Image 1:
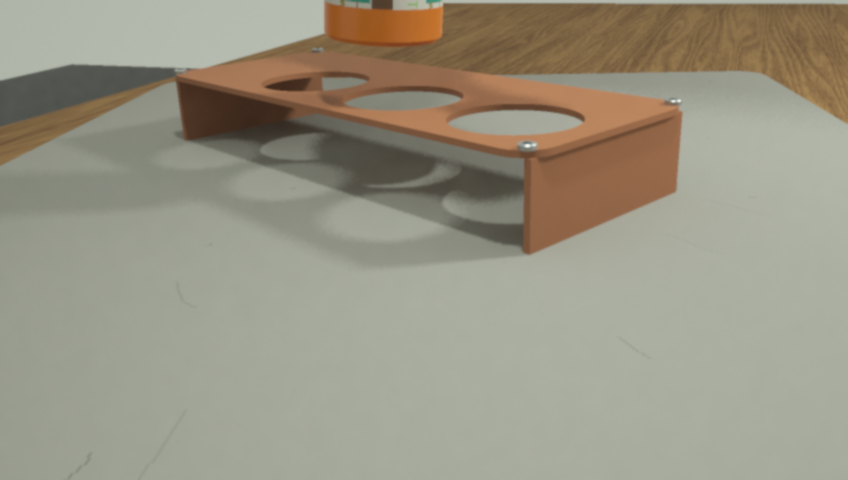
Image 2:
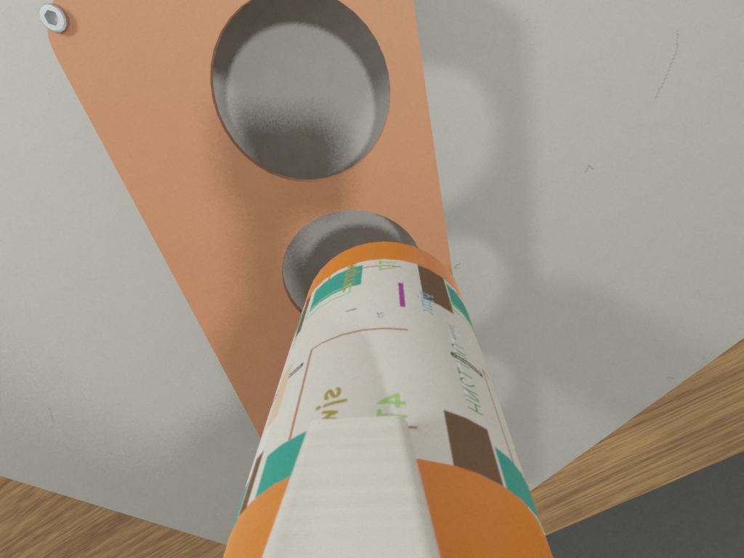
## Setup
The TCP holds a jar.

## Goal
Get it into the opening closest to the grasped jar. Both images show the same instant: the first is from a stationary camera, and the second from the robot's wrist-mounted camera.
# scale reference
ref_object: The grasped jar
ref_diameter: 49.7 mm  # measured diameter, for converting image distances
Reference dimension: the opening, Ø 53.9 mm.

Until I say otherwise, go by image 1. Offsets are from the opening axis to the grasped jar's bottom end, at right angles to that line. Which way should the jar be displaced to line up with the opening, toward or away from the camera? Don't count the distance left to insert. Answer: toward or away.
away

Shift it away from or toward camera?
Away

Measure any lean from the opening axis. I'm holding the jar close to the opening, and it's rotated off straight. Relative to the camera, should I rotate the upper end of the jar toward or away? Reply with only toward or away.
away

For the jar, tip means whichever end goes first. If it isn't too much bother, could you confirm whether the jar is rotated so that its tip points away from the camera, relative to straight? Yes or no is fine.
Yes

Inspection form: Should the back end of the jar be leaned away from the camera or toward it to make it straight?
The back end should be leaned 1.7° away from the camera.

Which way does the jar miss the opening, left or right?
left

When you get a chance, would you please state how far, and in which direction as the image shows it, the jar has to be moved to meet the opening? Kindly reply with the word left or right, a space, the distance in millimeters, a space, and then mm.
right 7.6 mm

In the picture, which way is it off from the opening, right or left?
left

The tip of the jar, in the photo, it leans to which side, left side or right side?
left

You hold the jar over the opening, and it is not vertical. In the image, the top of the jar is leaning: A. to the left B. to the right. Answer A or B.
B

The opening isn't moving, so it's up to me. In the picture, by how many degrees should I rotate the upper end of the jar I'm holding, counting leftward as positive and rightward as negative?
4.3°
